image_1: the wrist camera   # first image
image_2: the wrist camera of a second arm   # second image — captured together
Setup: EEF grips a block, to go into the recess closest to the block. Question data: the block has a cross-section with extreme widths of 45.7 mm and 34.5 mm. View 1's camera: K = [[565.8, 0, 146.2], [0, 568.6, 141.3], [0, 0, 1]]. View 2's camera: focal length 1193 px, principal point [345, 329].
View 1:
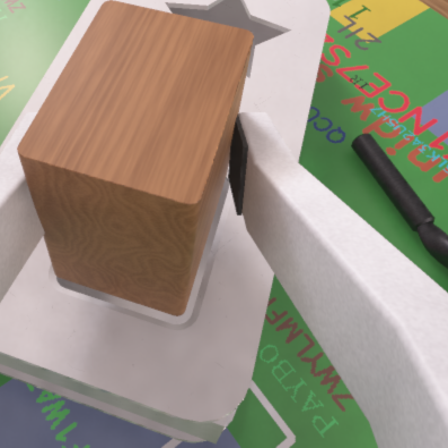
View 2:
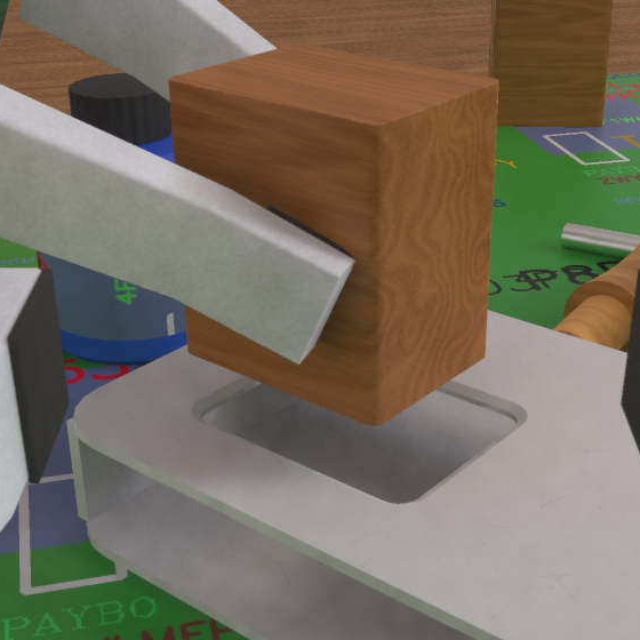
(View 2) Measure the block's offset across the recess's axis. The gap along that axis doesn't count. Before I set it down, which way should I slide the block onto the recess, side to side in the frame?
Right

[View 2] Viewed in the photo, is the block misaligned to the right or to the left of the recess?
Left

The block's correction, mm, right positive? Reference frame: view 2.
4.2 mm

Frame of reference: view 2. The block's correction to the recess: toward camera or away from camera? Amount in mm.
Toward camera, 2.1 mm.

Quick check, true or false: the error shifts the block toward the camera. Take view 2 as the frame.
False

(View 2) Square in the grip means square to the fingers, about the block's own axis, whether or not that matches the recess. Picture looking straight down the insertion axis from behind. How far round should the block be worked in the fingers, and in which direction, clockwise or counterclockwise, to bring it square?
19° counterclockwise
